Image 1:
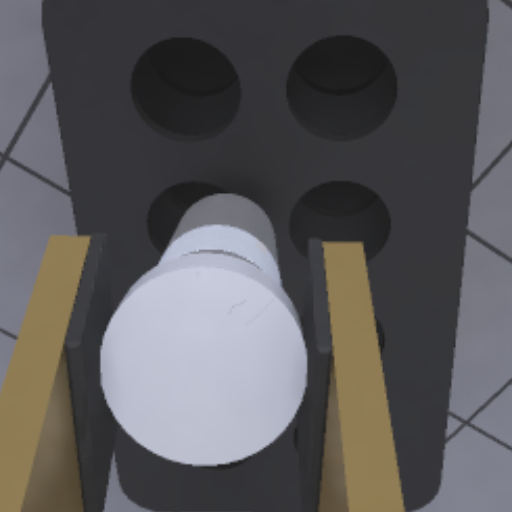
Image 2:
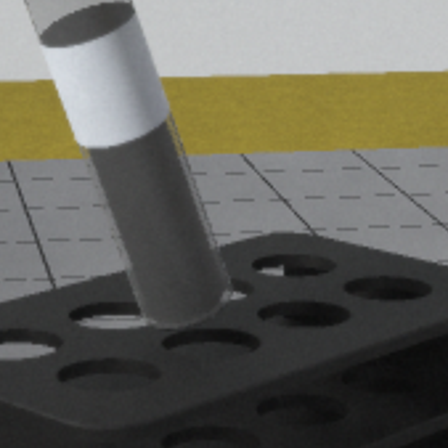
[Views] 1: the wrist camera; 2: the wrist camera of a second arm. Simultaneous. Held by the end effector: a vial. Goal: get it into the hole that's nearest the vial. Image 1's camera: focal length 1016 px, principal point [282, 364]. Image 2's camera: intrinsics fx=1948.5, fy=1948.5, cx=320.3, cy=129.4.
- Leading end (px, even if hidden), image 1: [225, 242]
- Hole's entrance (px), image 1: [197, 226]
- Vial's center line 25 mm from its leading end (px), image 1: [221, 270]
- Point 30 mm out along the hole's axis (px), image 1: [177, 327]
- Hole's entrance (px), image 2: [211, 342]
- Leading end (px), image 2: [189, 306]
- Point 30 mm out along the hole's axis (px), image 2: [212, 177]
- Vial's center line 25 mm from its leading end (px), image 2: [146, 186]
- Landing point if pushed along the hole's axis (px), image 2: [189, 336]
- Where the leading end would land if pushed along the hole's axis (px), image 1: [228, 225]
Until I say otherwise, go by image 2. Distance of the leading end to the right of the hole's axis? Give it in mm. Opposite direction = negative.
-4.0
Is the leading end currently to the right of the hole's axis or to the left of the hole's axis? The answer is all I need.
Left
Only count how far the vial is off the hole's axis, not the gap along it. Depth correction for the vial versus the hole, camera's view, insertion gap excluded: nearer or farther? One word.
nearer
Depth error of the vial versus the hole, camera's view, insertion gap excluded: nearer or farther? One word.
farther
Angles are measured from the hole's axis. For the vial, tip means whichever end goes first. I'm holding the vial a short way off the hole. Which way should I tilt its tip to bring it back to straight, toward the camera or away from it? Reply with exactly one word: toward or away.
toward
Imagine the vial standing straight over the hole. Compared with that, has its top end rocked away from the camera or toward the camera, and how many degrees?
Toward the camera, 13 degrees.
